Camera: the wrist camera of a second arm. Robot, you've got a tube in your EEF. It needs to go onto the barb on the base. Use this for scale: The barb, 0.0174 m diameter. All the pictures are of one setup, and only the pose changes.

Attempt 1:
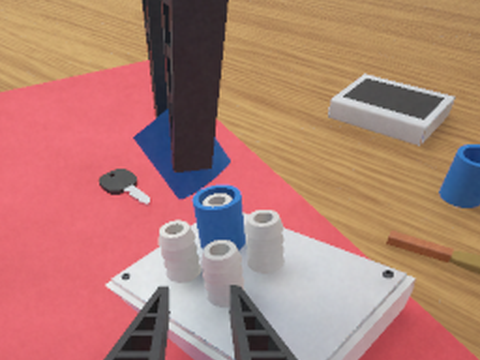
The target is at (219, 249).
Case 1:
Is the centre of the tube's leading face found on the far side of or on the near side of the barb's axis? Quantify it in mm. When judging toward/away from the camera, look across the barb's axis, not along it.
near side, 0.2 mm
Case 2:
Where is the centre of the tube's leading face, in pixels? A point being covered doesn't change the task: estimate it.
(204, 180)
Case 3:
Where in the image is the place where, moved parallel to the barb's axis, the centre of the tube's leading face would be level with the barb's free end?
(215, 250)

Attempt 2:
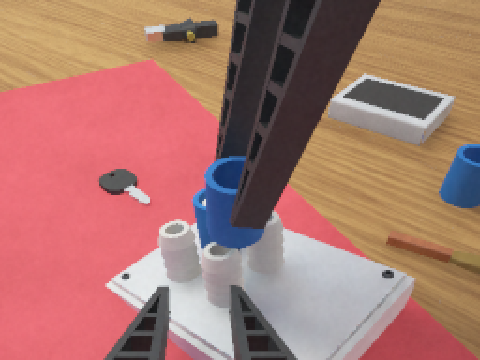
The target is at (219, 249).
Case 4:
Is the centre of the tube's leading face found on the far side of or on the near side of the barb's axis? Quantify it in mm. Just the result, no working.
far side, 6.9 mm
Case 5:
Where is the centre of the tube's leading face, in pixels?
(235, 228)
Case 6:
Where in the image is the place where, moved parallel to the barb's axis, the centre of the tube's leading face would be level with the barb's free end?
(236, 237)

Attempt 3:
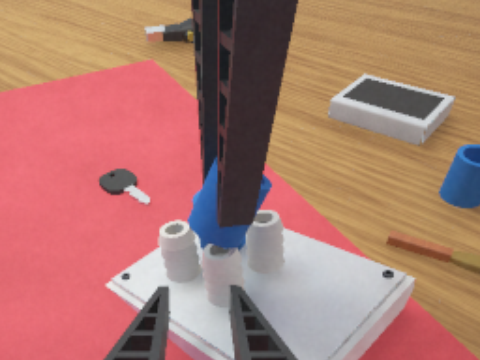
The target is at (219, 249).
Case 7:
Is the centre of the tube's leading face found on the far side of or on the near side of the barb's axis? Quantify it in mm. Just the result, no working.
far side, 2.9 mm
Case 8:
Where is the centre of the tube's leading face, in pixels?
(214, 230)
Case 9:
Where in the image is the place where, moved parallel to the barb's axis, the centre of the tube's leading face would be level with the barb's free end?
(216, 246)

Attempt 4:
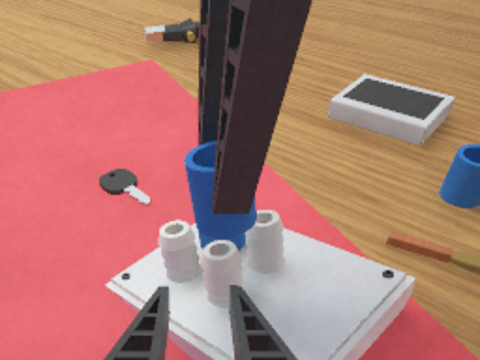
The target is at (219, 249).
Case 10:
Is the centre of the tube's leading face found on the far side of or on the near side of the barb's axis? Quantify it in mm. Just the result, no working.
near side, 2.9 mm
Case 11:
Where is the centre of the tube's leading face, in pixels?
(226, 220)
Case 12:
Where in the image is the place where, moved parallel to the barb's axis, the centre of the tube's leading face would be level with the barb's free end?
(230, 252)

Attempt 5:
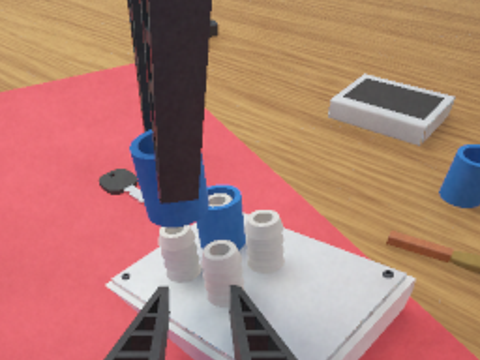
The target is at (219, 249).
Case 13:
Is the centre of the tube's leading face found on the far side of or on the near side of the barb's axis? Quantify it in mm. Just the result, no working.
near side, 2.9 mm
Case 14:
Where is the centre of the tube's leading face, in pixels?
(178, 209)
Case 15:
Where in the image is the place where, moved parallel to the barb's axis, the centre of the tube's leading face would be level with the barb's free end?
(188, 259)

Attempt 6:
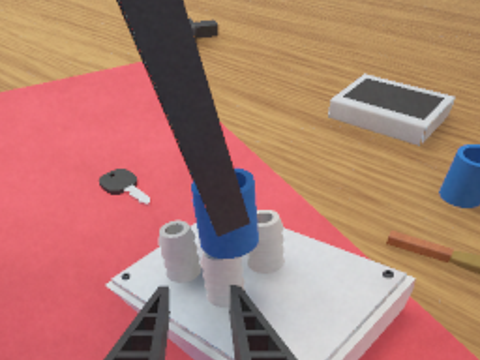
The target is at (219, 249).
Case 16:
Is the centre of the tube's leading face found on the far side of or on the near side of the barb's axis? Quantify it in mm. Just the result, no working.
far side, 0.8 mm
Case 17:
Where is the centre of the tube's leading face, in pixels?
(229, 241)
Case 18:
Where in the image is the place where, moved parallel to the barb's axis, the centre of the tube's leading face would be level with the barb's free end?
(230, 247)

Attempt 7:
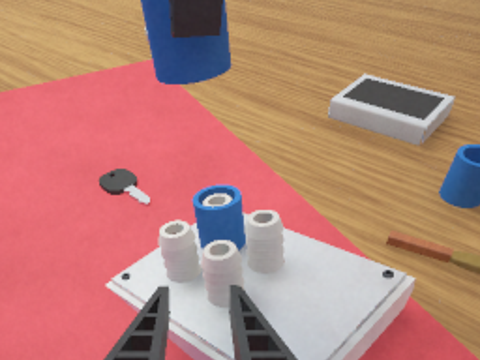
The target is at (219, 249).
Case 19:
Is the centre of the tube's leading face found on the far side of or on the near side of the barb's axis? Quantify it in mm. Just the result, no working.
0.0 mm
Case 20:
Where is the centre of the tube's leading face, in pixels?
(193, 72)
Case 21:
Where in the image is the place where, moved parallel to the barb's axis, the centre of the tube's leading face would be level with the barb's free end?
(219, 249)

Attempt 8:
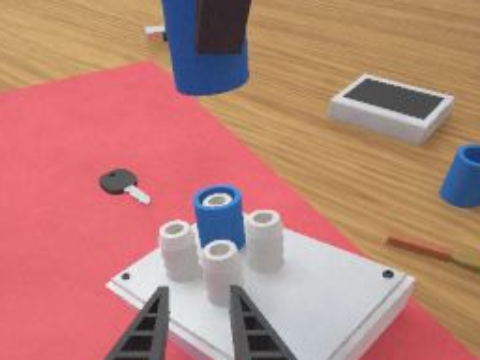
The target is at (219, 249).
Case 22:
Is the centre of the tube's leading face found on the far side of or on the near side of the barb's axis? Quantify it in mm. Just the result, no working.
far side, 1.4 mm
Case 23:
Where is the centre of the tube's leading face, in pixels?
(212, 83)
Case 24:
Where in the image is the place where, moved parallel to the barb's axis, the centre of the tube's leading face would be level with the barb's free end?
(232, 245)
